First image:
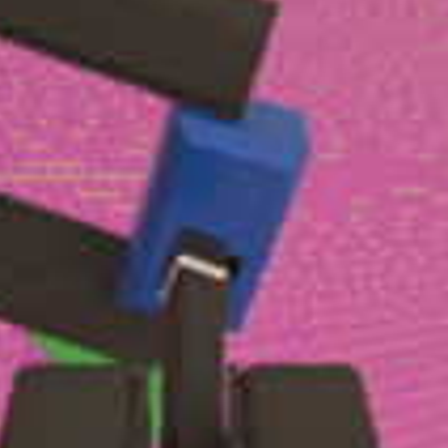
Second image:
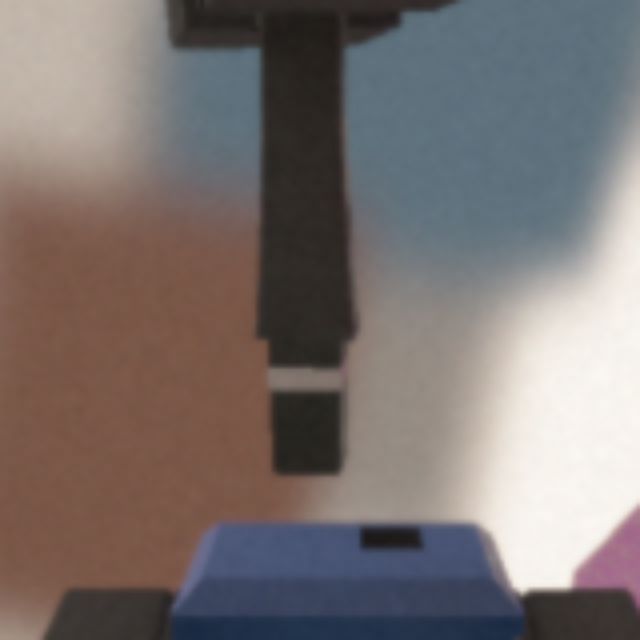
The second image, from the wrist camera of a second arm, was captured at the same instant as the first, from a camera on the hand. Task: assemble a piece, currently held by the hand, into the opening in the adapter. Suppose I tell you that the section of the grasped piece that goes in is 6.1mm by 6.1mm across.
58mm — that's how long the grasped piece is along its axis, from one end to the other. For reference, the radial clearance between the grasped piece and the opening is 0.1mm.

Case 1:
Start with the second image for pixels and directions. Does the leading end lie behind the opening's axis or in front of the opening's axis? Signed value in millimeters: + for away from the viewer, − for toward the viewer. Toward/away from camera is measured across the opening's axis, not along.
-6
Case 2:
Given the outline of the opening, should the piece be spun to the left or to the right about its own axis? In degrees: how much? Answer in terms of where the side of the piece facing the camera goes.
6 degrees right
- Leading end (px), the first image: [194, 250]
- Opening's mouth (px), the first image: [216, 271]
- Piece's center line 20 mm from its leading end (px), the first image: [192, 342]
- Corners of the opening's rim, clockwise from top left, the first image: [202, 247], [244, 258], [231, 294], [189, 283]
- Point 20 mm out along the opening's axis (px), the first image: [218, 355]
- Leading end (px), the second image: [311, 465]
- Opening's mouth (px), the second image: [391, 537]
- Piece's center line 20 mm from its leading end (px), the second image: [306, 234]
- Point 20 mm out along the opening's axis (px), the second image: [395, 338]
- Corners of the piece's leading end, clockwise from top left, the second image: [283, 454], [347, 456], [340, 477], [272, 475]
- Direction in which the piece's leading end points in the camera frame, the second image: [0.00, 0.92, 0.40]
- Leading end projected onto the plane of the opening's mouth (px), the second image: [312, 560]
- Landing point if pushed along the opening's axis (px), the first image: [195, 215]
